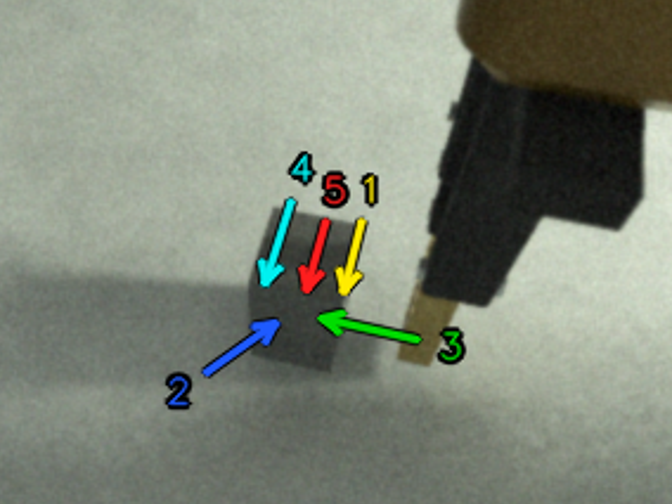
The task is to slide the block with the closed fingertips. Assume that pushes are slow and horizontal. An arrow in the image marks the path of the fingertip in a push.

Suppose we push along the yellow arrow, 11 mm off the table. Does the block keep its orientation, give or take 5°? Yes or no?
No

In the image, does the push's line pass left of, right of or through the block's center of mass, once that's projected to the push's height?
Right of it

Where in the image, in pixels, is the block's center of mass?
(303, 294)
